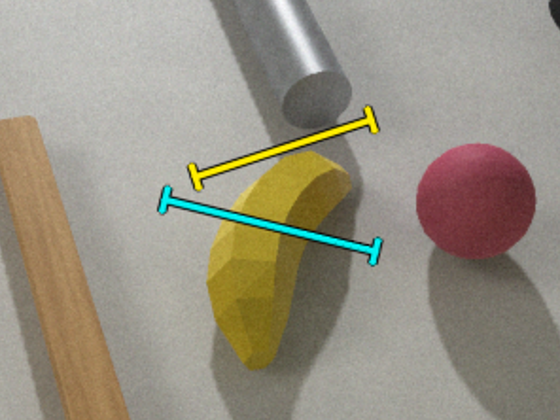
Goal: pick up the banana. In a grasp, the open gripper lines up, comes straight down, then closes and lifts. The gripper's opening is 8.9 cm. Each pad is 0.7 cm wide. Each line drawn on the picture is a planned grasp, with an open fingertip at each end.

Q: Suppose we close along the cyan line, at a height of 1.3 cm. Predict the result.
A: It's held firmly, and lifts cleanly.
